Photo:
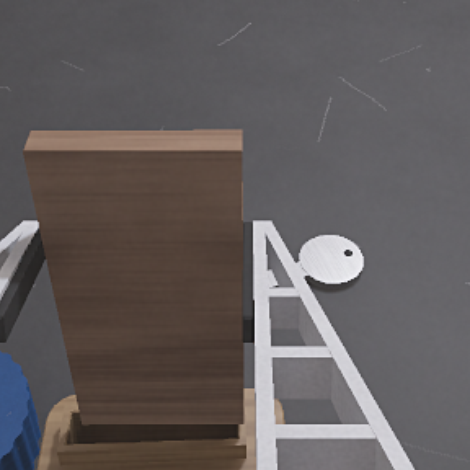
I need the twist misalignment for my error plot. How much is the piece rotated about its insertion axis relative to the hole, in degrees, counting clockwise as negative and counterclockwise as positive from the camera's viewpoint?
-2°
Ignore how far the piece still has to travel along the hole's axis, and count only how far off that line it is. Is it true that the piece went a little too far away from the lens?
Yes
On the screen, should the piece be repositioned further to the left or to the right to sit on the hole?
It should be repositioned further to the left.
